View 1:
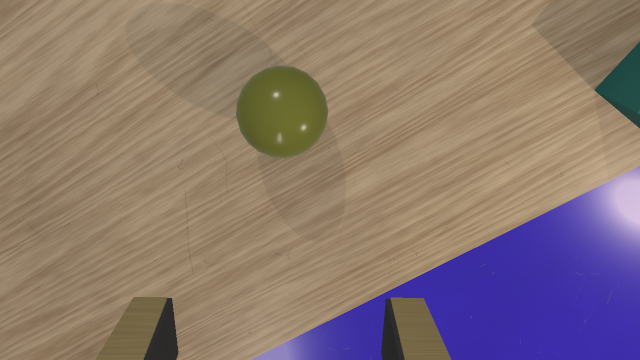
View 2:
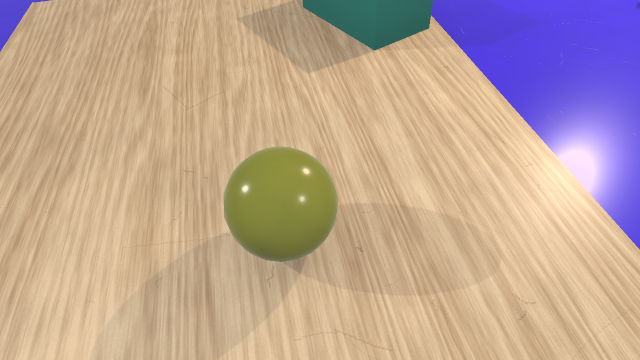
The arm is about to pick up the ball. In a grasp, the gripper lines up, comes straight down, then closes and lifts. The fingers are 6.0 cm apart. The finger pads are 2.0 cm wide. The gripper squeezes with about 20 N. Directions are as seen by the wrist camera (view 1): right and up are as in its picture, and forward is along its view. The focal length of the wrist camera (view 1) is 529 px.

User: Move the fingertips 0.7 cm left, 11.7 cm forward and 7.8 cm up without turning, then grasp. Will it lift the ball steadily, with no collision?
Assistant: Yes.

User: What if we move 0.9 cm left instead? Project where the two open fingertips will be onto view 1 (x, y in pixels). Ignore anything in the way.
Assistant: (144, 325) and (352, 325)

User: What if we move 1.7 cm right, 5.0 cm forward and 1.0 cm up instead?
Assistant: (254, 263) and (410, 264)

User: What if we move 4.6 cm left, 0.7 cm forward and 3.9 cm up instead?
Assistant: (29, 190) and (230, 191)

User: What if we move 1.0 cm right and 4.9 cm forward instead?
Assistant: (236, 290) and (393, 290)

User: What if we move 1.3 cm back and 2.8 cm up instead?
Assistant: (162, 232) and (388, 234)

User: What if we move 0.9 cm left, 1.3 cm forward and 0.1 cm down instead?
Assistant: (158, 318) and (350, 318)
